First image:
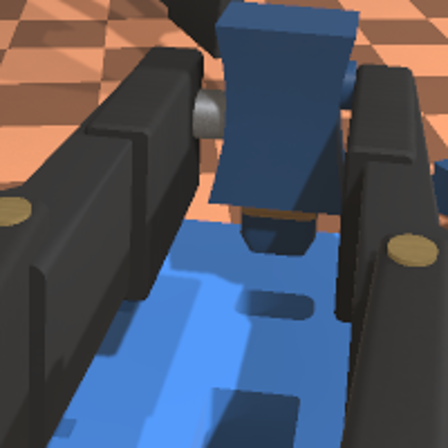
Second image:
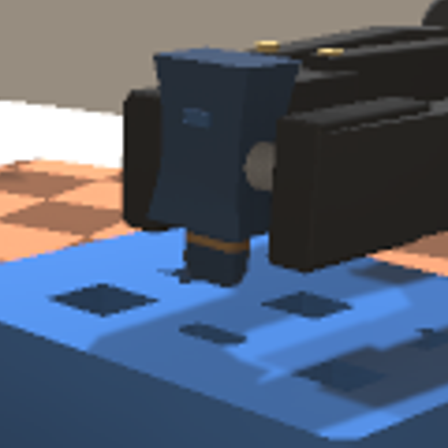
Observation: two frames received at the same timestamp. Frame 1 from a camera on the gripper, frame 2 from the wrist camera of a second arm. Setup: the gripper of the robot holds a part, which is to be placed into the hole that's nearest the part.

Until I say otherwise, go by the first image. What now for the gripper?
It's lined up and straight, so guide it straight in.

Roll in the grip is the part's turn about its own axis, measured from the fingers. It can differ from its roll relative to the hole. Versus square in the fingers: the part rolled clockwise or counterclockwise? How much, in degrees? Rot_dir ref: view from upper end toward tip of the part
0 deg
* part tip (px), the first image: [277, 247]
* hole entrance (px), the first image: [274, 304]
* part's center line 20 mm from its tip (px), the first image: [284, 123]
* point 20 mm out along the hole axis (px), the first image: [281, 183]
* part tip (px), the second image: [214, 280]
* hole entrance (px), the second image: [213, 334]
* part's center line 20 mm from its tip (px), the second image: [221, 159]
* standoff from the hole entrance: 9.4 mm
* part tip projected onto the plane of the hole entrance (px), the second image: [212, 334]
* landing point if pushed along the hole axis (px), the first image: [274, 303]
